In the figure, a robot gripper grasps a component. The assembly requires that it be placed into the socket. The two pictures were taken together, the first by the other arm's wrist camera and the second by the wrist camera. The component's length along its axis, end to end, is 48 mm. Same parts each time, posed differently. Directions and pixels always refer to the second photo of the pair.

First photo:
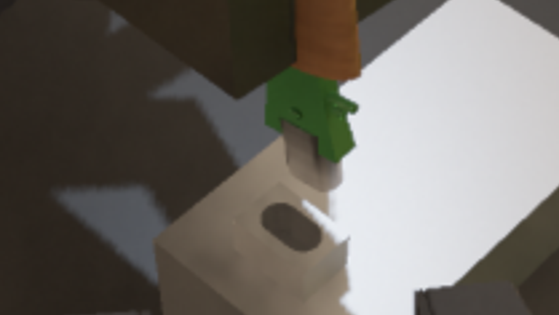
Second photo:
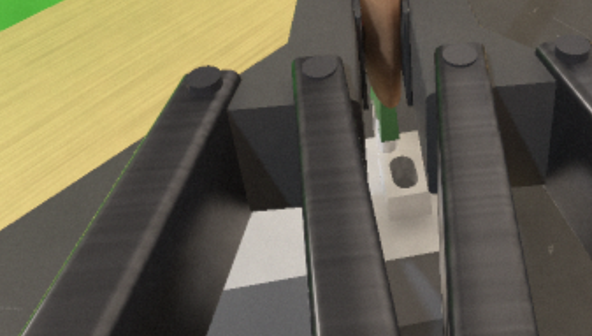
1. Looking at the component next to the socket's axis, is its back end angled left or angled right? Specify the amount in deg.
right, 1 degree

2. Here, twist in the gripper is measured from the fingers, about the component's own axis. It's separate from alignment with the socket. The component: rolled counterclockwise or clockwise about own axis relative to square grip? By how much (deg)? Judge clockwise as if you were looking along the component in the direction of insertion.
counterclockwise, 6 degrees
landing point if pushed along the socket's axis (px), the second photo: (388, 170)

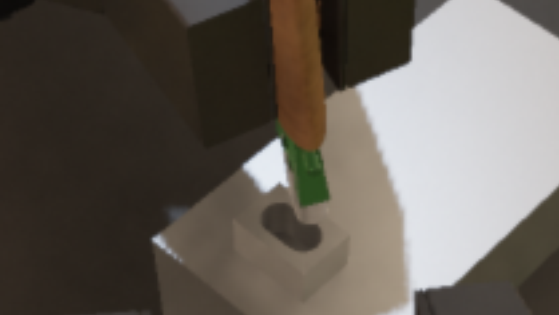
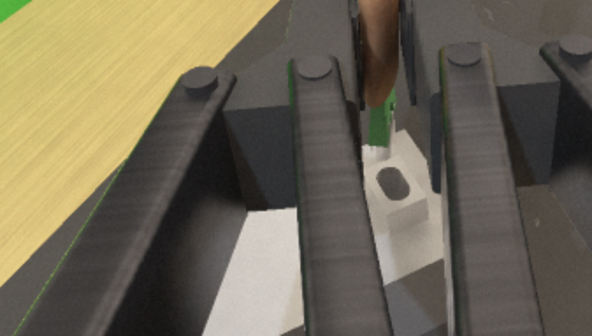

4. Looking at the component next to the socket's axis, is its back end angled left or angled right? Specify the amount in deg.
right, 5 degrees

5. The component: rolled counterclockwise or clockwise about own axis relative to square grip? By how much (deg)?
clockwise, 13 degrees
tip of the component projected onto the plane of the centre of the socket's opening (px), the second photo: (387, 174)

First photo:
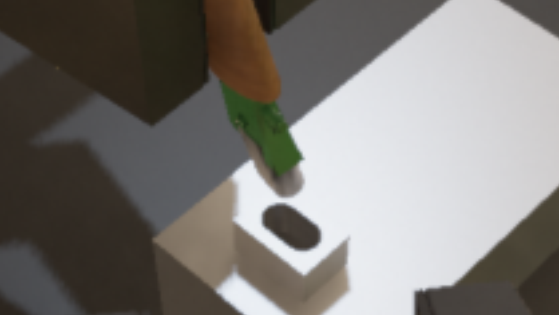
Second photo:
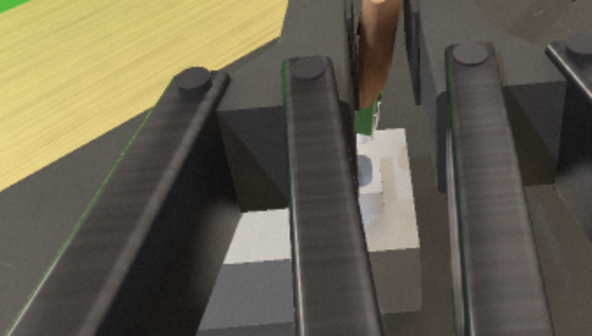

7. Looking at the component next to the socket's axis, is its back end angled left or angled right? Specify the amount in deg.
right, 7 degrees

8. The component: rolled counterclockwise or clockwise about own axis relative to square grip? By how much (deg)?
clockwise, 17 degrees
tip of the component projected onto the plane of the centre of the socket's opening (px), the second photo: (369, 169)

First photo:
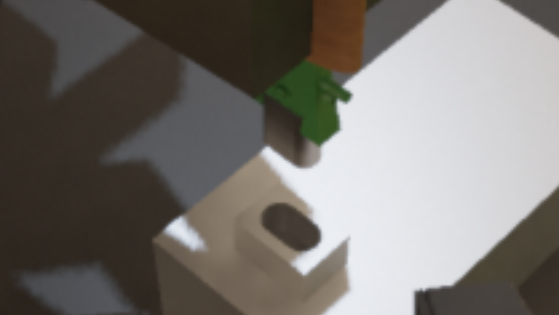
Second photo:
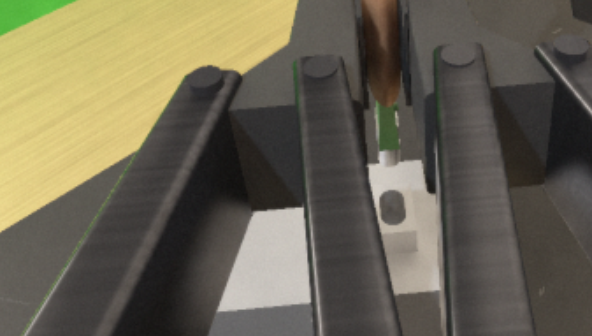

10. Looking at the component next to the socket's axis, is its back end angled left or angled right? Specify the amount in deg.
0 degrees

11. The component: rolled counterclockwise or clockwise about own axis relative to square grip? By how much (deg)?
0 degrees
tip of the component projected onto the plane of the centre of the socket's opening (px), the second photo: (392, 207)

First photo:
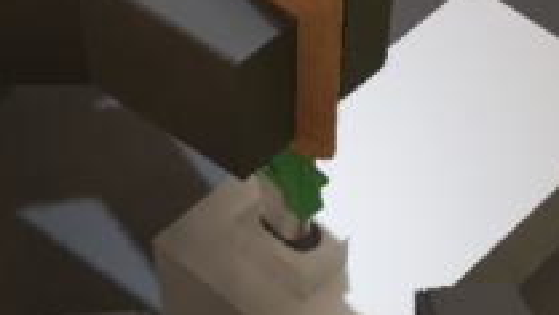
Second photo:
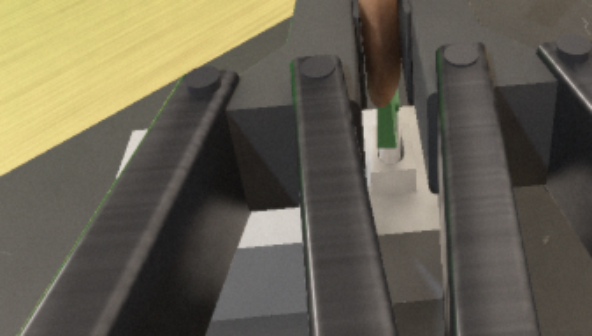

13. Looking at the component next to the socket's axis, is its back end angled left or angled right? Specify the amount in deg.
left, 1 degree

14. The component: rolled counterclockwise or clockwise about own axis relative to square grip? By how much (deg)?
clockwise, 9 degrees
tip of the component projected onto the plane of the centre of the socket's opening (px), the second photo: (390, 151)

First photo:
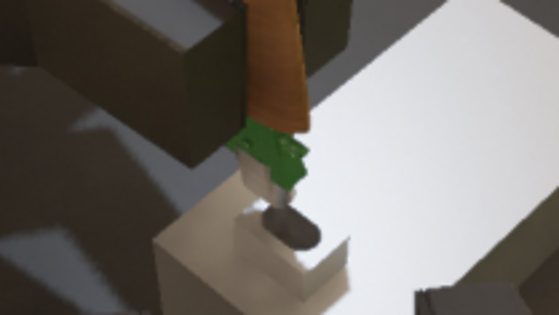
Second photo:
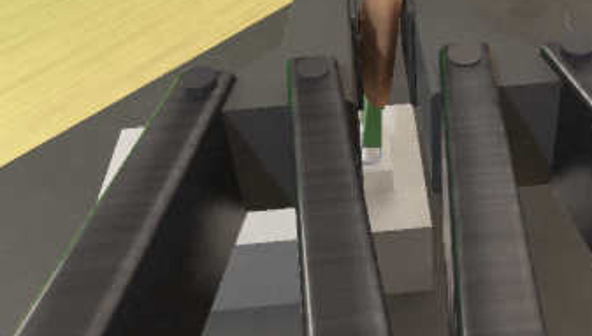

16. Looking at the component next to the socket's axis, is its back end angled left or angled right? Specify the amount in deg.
right, 7 degrees

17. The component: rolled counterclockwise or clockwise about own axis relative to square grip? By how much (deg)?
0 degrees
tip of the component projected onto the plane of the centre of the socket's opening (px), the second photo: (369, 163)
